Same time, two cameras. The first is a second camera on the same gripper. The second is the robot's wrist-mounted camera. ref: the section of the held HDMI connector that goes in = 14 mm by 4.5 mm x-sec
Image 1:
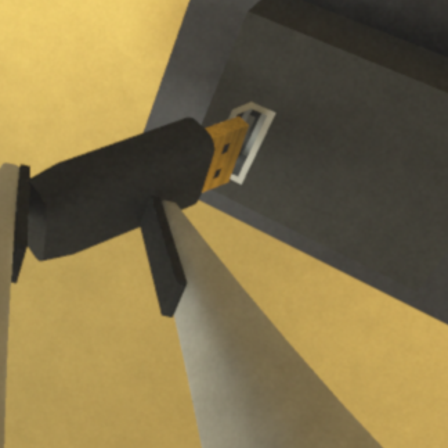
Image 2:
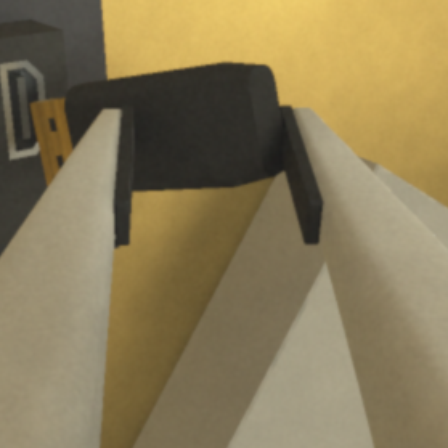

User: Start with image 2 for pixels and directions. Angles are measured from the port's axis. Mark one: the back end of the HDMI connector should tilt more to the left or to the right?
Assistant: left
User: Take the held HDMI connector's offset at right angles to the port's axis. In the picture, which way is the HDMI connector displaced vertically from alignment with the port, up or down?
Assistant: Down
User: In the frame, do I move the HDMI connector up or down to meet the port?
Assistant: up
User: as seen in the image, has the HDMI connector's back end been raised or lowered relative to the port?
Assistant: it's been raised.
